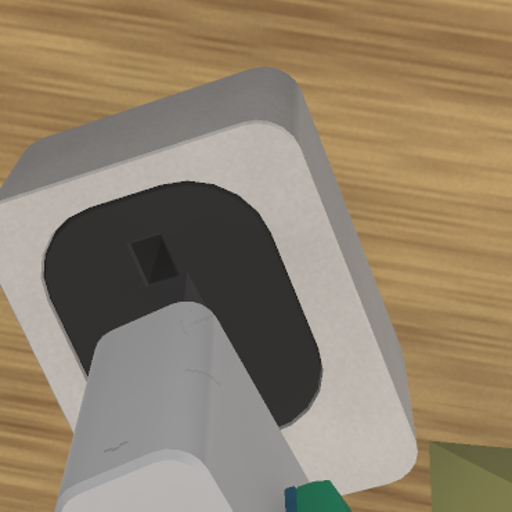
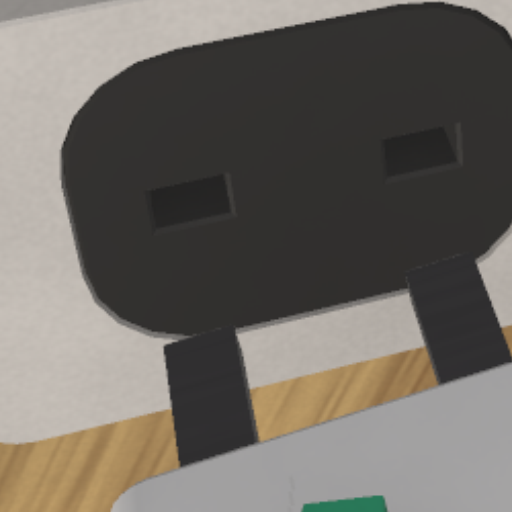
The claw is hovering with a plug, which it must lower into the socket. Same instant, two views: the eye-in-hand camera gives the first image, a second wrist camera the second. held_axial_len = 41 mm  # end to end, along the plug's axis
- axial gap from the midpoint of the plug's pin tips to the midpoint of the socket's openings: 9.4 mm
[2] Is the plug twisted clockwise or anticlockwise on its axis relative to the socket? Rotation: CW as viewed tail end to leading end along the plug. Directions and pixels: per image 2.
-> anticlockwise
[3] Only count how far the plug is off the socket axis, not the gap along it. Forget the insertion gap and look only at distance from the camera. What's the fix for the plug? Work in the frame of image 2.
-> Move it toward the camera.
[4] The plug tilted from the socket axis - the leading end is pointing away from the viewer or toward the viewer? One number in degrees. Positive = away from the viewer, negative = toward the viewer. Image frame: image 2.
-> -4
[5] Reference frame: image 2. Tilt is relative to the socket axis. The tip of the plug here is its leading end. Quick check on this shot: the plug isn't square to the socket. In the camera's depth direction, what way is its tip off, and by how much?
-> Toward the camera, 4°
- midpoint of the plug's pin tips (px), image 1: [222, 360]
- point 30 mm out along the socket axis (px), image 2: [383, 445]
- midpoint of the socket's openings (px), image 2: [308, 178]
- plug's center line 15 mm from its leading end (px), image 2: [360, 454]
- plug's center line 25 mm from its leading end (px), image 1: [215, 501]
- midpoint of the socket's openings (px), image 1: [182, 324]
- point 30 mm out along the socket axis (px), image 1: [149, 481]
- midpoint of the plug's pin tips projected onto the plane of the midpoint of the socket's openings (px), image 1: [227, 318]
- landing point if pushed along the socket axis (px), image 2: [303, 234]
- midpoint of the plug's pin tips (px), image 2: [322, 308]
